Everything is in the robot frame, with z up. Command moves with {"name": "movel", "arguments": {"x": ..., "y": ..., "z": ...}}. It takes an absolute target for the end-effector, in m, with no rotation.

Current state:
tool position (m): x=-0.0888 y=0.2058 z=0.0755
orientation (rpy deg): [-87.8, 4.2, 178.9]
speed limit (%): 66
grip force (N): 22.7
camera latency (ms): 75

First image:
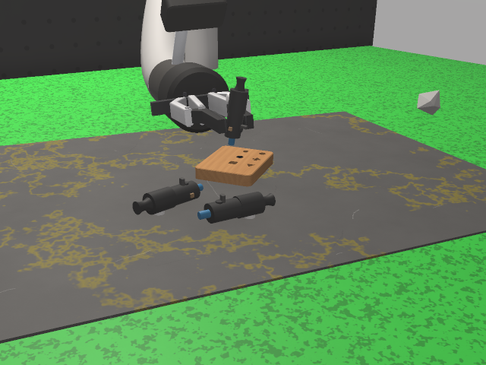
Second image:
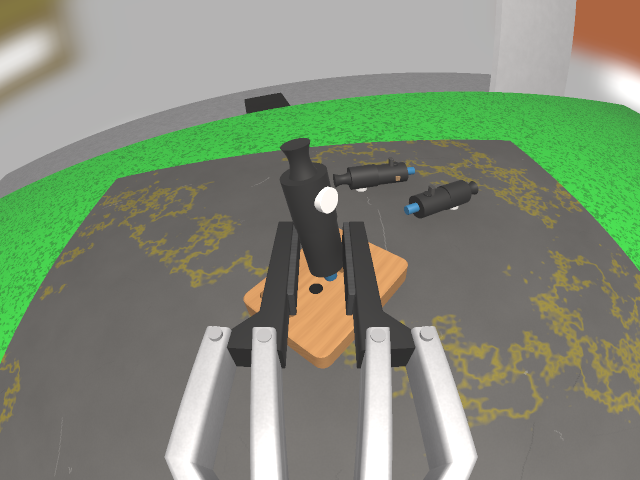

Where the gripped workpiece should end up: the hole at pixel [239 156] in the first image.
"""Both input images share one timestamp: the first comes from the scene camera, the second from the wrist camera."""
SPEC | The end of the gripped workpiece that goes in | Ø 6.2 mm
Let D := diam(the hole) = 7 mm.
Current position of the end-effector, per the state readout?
x=-0.0888 y=0.2058 z=0.0755
